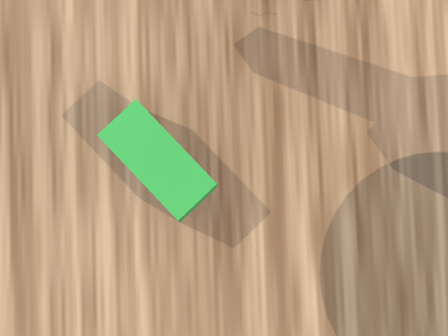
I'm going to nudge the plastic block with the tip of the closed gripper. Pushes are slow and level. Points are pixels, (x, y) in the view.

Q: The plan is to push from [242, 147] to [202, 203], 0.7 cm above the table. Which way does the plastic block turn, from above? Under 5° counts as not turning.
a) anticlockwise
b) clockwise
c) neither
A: b
